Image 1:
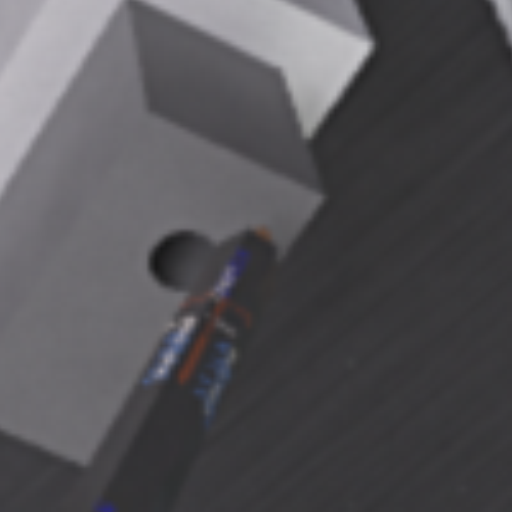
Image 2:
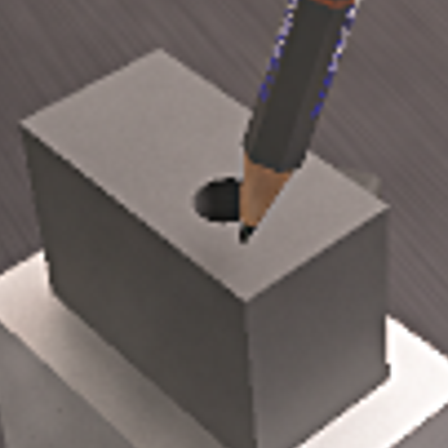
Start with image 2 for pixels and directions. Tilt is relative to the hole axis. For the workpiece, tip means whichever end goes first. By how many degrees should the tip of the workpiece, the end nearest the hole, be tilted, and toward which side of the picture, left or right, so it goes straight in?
20° to the right

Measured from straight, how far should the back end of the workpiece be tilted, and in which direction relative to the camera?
10°, toward the camera

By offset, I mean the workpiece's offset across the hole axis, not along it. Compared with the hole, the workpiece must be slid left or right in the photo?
Left

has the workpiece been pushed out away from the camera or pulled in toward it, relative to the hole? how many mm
pulled in toward the camera, 12.2 mm

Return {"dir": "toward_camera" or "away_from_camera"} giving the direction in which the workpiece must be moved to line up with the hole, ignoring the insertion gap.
{"dir": "away_from_camera"}
